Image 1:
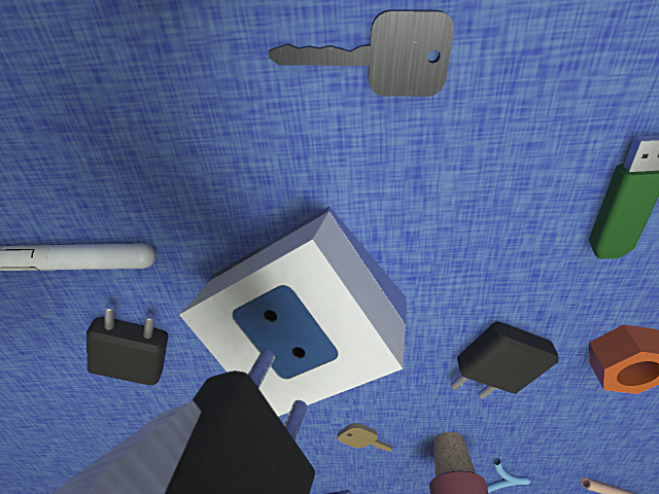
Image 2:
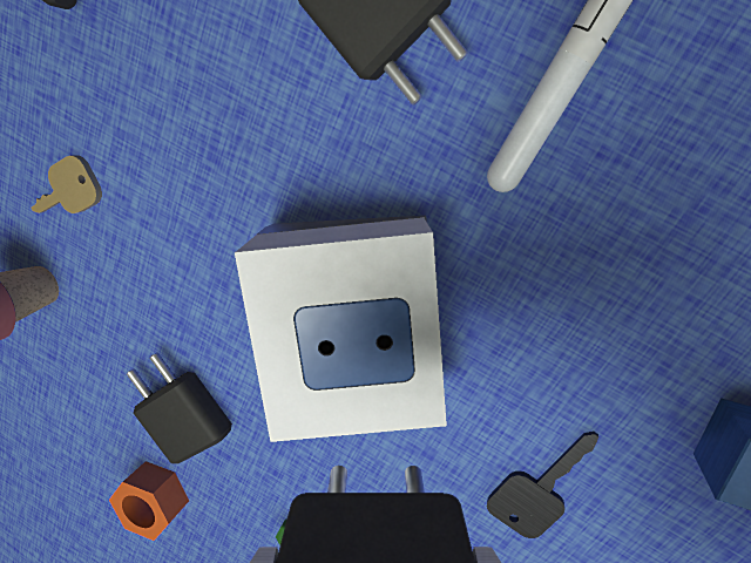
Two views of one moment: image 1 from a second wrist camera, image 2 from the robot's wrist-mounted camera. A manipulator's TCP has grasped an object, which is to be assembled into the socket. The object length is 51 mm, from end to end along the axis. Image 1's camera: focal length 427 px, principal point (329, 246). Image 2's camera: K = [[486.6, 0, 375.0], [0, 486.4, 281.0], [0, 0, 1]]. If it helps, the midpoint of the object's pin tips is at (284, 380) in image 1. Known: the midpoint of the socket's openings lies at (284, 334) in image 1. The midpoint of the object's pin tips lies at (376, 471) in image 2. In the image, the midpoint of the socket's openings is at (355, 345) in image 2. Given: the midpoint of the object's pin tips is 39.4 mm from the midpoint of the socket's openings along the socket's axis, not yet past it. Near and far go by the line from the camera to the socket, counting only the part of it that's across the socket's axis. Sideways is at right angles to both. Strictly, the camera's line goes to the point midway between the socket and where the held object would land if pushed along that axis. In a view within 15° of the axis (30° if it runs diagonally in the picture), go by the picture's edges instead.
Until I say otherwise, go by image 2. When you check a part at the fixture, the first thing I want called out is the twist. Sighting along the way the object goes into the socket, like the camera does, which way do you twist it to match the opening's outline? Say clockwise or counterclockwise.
counterclockwise
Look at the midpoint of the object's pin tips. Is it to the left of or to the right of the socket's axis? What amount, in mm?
right, 7.4 mm
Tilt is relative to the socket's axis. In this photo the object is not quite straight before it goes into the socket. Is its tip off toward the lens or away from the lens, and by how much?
Away from the lens, 3°
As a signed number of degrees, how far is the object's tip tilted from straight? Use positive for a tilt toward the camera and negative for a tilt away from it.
-3°
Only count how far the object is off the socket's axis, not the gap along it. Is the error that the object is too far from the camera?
Yes
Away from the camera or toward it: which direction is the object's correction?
Toward the camera.
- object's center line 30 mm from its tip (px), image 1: (240, 473)
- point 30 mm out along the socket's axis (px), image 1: (258, 389)
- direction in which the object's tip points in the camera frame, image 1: [0.24, -0.43, 0.87]
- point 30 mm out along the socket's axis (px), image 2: (350, 391)
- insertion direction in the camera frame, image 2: [0.00, -0.28, 0.96]
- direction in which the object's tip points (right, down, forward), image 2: [0.00, -0.23, 0.97]
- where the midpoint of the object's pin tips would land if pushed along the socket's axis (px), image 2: (375, 394)
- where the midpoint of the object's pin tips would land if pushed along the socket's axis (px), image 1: (315, 306)
